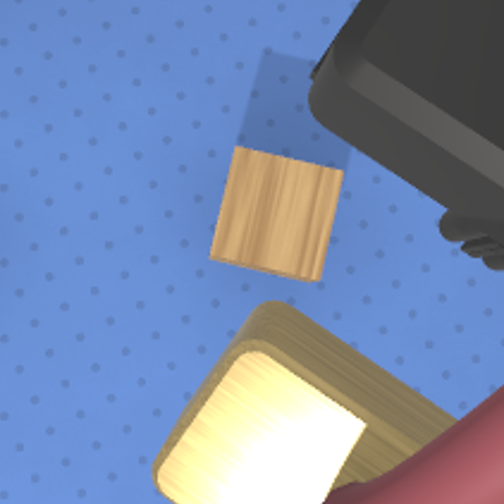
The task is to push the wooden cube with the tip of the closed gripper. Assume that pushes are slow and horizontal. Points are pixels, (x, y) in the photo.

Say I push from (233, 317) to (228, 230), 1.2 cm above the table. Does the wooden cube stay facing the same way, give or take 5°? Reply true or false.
false
